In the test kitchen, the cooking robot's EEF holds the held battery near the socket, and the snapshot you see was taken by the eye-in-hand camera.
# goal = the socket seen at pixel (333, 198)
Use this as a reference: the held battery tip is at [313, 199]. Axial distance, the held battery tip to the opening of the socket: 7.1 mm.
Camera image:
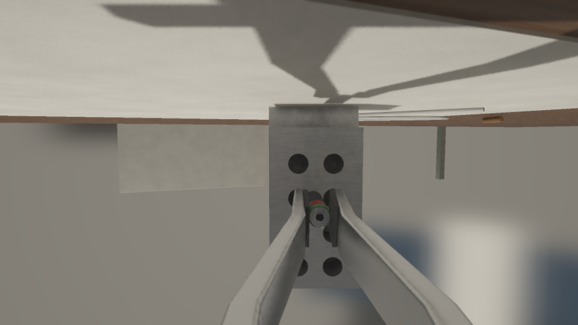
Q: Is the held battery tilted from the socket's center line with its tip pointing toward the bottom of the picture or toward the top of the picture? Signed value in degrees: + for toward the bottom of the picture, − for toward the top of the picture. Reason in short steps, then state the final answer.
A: Tip at [313, 199]
30 mm back along its center line: [317, 210]
If it were straight, that would be at [317, 210]
The difference has a component of 0.0 px toward the bottom of the picture
At about 1.96 px/mm, that's 0.0 / 1.96 = 0.0 mm
Its tail end leans asin(0.0 / 30) = 0° that way
Answer: 0
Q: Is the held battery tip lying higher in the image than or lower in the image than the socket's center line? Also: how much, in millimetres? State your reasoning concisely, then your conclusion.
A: Tip at [313, 199], socket at [333, 198]
Gap along the axis ≈ 7.1 mm
Pushed straight in, it lands at [312, 197]
Its miss has a component of 1.2 px toward the top of the picture
Scale that way ≈ 1.63 px/mm
Offset = 1.2 / 1.63 = 0.7 mm
Answer: Higher, 0.7 mm
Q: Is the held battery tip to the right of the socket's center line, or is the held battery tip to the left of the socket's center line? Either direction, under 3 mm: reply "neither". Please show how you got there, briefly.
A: Tip at [313, 199], socket at [333, 198]
Gap along the axis ≈ 7.1 mm
Pushed straight in, it lands at [312, 197]
Its miss has a component of 20.9 px to the left
Scale that way ≈ 1.65 px/mm
Offset = 20.9 / 1.65 = 12.7 mm
Answer: Left
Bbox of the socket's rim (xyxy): [323, 188, 343, 208]
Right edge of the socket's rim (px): [343, 198]
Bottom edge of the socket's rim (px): [333, 208]
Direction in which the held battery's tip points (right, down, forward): [0.00, -0.08, 1.00]
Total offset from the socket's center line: 12.7 mm
